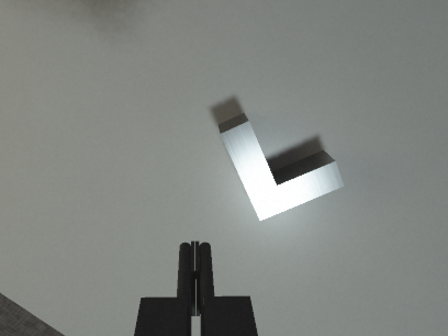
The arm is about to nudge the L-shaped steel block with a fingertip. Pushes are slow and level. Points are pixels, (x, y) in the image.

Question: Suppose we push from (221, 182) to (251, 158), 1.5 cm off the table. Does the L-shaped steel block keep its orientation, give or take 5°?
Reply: No.
